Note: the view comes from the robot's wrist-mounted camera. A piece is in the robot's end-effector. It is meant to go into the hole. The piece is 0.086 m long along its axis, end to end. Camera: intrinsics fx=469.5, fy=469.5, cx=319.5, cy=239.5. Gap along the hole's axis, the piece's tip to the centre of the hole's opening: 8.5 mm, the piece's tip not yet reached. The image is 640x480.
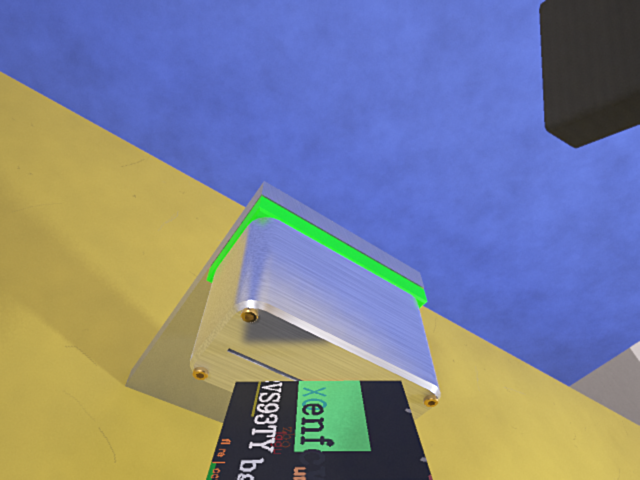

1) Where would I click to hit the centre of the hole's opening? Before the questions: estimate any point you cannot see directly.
(296, 379)

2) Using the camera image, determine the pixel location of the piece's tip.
(318, 381)

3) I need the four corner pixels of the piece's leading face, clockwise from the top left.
(240, 381), (396, 380), (396, 382), (240, 383)

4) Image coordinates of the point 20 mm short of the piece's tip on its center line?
(318, 420)

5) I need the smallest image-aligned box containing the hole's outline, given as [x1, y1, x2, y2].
[229, 349, 356, 406]

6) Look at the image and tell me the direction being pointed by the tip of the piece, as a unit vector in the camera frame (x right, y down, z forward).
[-0.01, -0.26, 0.97]

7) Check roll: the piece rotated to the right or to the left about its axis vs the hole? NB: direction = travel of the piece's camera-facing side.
Left

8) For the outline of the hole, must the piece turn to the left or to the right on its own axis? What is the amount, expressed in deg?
35 degrees right

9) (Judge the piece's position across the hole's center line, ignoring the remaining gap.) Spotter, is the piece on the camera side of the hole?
Yes

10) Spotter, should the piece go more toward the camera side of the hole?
No

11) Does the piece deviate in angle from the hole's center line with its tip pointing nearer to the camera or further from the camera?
Further

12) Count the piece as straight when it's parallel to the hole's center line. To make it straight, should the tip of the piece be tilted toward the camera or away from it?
The tip should be tilted 20° toward the camera.
